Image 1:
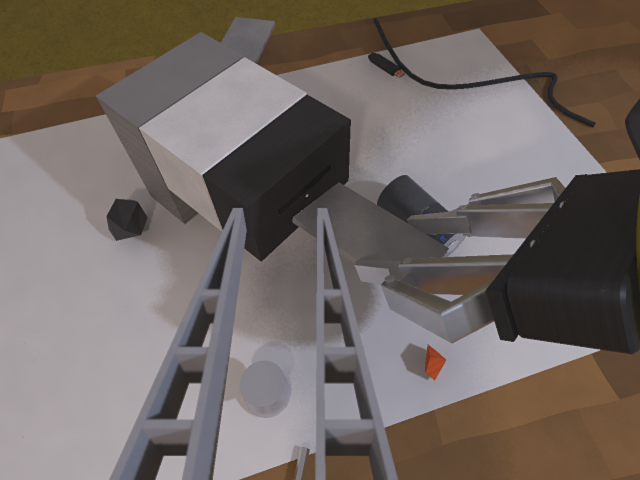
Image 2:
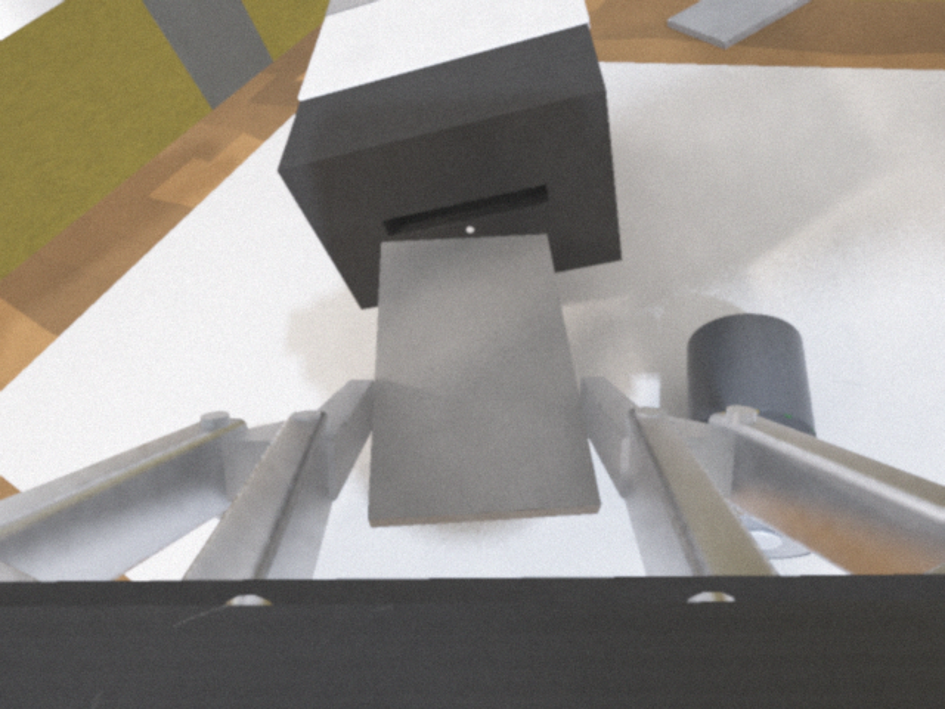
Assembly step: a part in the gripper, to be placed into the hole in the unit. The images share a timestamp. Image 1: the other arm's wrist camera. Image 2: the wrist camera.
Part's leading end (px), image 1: [316, 201]
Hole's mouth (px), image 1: [306, 189]
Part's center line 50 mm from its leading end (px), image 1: [385, 244]
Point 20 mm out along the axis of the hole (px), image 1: [331, 206]
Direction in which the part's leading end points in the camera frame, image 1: [-0.78, -0.52, 0.34]
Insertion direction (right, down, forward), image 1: [-0.75, -0.54, 0.37]
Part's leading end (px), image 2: [464, 243]
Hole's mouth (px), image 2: [464, 212]
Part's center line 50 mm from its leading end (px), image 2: [475, 392]
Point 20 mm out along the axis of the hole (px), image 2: [464, 261]
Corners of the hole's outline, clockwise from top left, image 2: [382, 221], [545, 185], [549, 203], [389, 237]
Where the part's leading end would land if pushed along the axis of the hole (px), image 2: [464, 222]
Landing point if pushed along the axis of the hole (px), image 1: [305, 193]
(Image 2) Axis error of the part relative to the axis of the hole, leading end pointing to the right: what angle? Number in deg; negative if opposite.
-3.2
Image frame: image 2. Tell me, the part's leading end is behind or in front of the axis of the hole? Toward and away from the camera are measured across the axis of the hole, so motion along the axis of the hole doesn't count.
Behind
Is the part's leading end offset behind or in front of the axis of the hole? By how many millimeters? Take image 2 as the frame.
Behind, 3.6 mm
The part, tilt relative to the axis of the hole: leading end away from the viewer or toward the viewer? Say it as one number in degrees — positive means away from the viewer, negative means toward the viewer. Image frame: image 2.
-0.4
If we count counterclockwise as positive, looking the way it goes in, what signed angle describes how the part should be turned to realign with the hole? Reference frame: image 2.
14.2°
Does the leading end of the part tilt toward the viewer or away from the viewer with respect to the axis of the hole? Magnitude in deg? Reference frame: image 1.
Toward, 2.5°
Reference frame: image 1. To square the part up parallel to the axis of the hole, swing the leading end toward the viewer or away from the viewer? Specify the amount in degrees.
Away, 2.5°
